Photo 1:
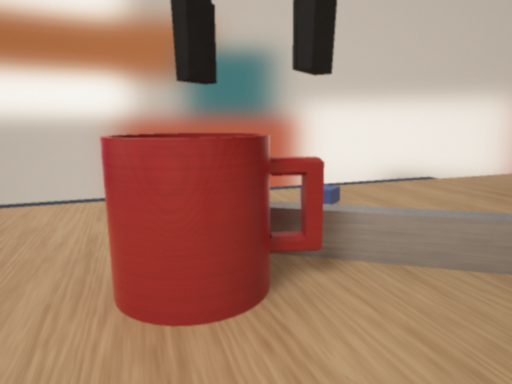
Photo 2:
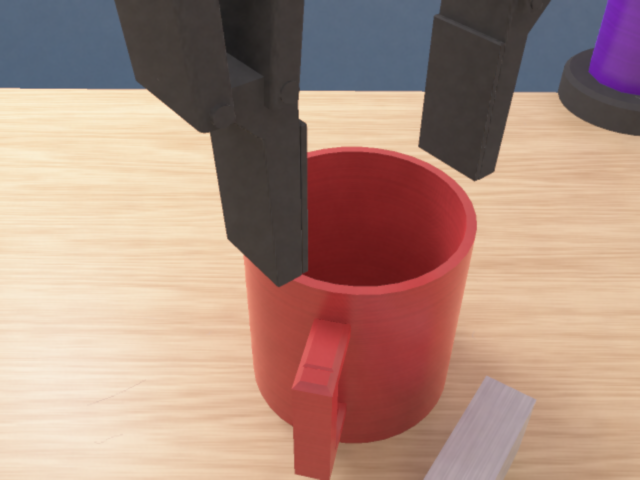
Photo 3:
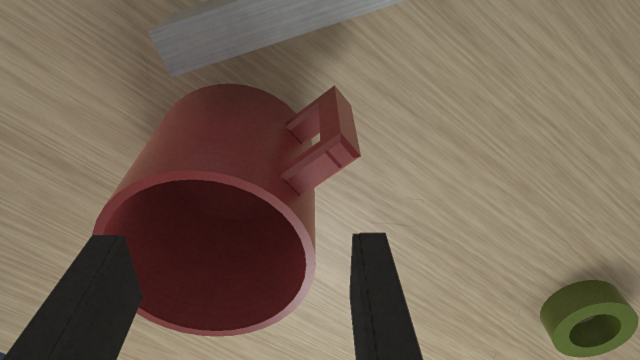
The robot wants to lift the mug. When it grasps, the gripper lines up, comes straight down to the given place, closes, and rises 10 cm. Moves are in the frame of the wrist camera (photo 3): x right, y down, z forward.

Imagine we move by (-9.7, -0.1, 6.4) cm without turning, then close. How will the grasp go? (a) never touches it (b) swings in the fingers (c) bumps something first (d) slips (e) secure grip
c

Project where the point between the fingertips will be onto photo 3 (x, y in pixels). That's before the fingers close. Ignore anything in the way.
(44, 235)

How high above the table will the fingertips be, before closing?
5.3 cm

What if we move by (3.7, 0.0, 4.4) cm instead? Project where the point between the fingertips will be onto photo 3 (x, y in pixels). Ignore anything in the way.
(359, 244)

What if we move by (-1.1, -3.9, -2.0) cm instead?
(182, 123)
